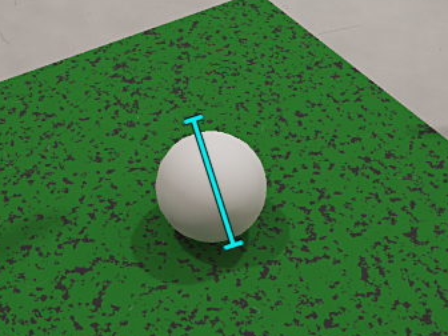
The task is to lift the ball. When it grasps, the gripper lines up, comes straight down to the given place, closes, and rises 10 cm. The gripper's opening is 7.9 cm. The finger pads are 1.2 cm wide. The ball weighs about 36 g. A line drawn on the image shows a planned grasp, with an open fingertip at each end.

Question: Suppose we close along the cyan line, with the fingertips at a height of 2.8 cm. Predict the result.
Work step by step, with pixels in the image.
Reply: Open fingertips: (193, 119) and (233, 245)
Way in: clear.
The fingers overlap it by 2.0 cm from their tips.
Width at the pads: 4.7 cm
Once gripped, the pads press on it about 10° from head-on.
Weight: about 36 g
Center of mass: (210, 186), 0.1 cm horizontally from the middle of where it's gripped
The pads can hold that.
Answer: It's held firmly, and lifts cleanly.
